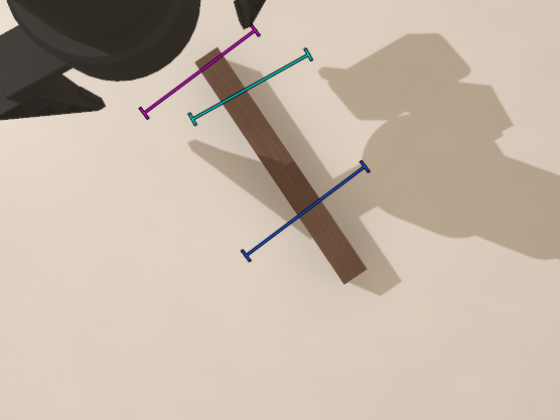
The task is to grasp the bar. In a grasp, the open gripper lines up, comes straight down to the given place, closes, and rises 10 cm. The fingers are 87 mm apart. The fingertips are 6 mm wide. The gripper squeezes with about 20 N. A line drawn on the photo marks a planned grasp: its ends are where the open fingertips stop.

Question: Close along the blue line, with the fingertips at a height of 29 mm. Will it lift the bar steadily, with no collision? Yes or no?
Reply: No
